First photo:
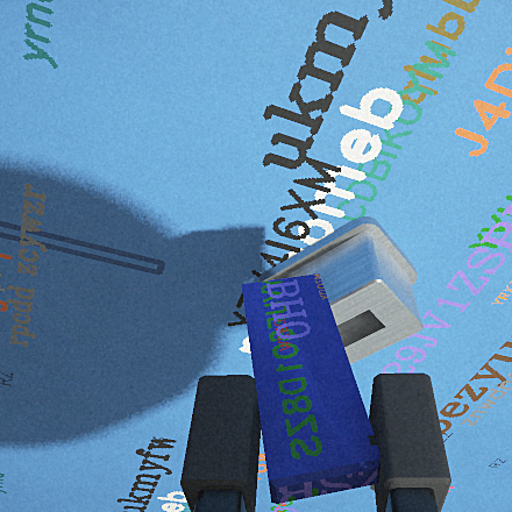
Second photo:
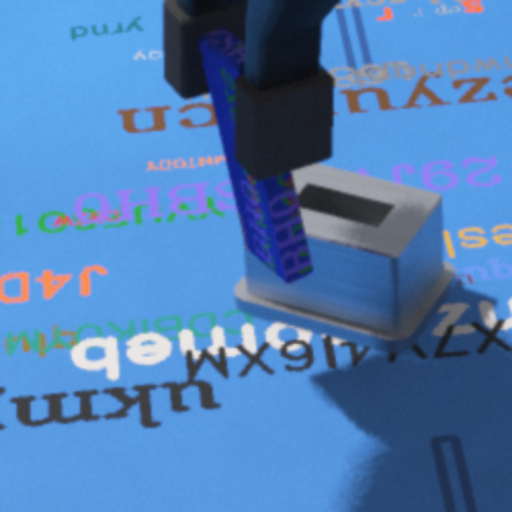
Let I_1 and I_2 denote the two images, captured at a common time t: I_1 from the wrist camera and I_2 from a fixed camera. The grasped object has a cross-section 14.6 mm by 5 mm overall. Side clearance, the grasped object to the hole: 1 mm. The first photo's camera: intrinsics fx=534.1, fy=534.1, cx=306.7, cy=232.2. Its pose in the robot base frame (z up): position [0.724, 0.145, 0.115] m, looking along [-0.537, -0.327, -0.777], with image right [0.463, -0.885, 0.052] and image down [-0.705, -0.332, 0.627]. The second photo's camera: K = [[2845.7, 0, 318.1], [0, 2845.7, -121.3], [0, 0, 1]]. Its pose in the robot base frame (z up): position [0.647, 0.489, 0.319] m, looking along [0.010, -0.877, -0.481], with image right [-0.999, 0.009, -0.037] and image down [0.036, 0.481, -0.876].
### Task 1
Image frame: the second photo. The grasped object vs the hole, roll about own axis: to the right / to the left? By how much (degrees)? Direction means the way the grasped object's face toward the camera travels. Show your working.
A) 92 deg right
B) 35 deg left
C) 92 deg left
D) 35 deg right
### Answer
Across its tip, its midline runs from [271, 267] to [289, 259]
Matched to the hole, that would run from [275, 269] to [285, 257]
So it's rolled about 35° to the left
Answer: B
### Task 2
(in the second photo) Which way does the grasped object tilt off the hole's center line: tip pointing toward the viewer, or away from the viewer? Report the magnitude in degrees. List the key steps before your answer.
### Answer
If it were straight, the grasped object would be seen about 54° from end-on
It's seen about 59° from end-on
Its rear end leans 59 - 54 = 5° away from the viewer, so its tip points toward the viewer
Answer: 5 deg toward
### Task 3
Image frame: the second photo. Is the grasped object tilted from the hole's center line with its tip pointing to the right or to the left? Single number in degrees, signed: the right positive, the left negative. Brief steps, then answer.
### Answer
Tip at [280, 263]
30 mm back along its center line: [244, 104]
If it were straight, that would be at [272, 109]
The difference has a component of 27.8 px to the left
At about 6.32 px/mm, that's 27.8 / 6.32 = 4.4 mm
Its rear end leans asin(4.4 / 30) = 8° that way, so its tip points to the right
Answer: 8
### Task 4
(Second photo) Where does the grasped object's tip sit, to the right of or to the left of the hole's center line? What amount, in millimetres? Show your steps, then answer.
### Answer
Tip at [280, 263], hole at [342, 205]
Gap along the axis ≈ 3.4 mm
Pushed straight in, it lands at [281, 280]
Its miss has a component of 64.3 px to the left
Scale that way ≈ 6.0 px/mm
Offset = 64.3 / 6.0 = 10.7 mm
Answer: 10.7 mm left
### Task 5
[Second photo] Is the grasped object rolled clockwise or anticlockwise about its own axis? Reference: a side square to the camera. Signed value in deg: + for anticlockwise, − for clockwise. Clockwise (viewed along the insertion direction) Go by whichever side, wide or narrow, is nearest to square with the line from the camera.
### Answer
21
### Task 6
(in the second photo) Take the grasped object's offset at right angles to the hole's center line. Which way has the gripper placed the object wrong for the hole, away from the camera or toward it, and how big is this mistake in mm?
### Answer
Toward the camera, 20.3 mm.
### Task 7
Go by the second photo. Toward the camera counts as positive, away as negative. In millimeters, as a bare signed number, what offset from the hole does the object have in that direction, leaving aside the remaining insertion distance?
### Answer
20.3
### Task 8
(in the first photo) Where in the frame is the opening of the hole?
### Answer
[344, 334]
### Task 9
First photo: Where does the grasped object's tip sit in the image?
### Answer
[280, 286]
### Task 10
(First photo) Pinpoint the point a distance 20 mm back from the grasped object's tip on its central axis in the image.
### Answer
[299, 364]
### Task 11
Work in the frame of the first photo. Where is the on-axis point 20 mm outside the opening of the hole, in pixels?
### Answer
[356, 416]
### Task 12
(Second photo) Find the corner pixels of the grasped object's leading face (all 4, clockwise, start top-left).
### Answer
[252, 252], [271, 243], [308, 275], [289, 283]
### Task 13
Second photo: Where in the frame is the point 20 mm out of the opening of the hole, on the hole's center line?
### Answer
[338, 106]
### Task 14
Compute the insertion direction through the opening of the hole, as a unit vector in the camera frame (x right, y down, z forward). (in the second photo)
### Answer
[0.04, 0.88, 0.48]
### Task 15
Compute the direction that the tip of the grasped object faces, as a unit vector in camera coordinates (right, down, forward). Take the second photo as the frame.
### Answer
[0.19, 0.89, 0.41]
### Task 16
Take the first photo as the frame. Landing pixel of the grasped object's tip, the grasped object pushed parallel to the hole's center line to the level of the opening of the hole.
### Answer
[280, 274]
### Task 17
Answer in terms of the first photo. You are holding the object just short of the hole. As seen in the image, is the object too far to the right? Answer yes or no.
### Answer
No
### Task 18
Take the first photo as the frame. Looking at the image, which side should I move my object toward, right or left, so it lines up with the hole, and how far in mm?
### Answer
Right, 12.1 mm
